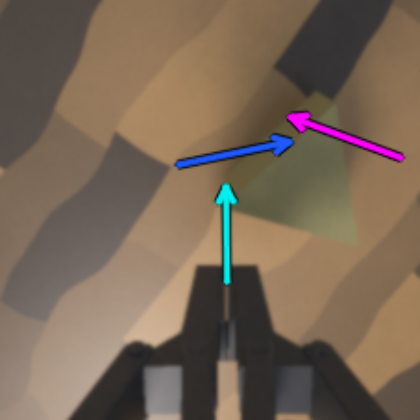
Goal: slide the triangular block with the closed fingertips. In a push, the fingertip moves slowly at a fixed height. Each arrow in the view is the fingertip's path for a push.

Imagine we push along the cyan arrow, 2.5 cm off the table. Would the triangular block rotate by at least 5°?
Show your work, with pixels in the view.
The push goes from (227, 281) to (226, 187).
In the view, it goes mostly up.
The center of mass is at (297, 173). Projected to the push's height, it's at (301, 180).
The push's line passes left of the center of mass.
Pushing up, left of the center of mass, turns it clockwise.
Answer: Yes
